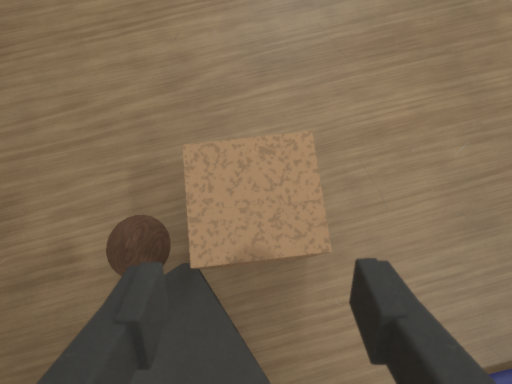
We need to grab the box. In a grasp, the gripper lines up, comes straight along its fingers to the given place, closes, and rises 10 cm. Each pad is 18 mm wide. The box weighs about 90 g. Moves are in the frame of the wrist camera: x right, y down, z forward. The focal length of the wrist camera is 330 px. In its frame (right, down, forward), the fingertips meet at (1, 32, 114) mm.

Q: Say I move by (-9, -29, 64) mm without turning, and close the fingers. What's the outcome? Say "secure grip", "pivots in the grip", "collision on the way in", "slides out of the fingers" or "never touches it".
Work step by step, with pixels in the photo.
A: Open fingertips: (181, 197) and (300, 195)
Their height above the table: 72 mm
Way in: a finger hits the box at (317, 229).
Answer: collision on the way in
